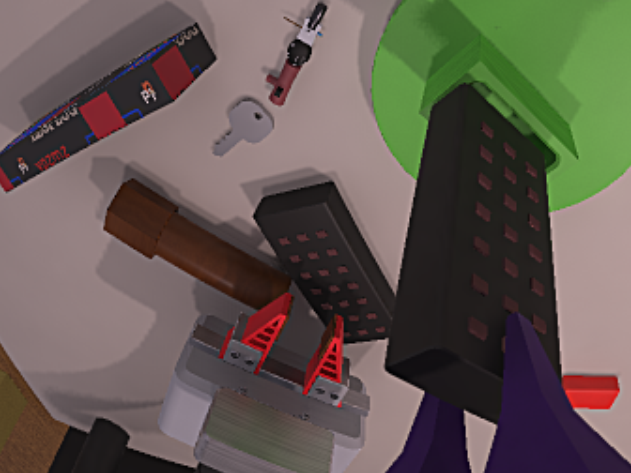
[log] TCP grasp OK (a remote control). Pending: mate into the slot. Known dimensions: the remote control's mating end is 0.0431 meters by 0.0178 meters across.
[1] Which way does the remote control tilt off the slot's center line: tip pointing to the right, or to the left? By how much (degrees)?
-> Right, 2 deg

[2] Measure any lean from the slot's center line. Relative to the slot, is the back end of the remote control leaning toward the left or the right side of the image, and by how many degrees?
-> Toward the left side, 2 degrees

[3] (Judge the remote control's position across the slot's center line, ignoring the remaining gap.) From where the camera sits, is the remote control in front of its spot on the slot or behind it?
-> in front

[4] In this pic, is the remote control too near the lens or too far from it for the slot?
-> Too near

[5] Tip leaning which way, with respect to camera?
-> Toward the camera.

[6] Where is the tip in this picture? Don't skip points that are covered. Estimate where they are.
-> [489, 133]

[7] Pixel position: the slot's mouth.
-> [501, 138]

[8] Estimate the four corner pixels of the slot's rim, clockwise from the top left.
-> [438, 113], [479, 80], [560, 160], [521, 189]

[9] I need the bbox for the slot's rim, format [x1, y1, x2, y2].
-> [438, 80, 560, 189]

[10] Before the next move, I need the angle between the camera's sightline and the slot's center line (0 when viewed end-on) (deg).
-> 31 deg

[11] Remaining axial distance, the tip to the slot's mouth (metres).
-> 0.0052 m

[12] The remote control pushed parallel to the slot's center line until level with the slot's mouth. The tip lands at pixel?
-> [489, 126]

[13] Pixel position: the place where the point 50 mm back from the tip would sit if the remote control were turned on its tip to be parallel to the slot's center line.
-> [490, 225]
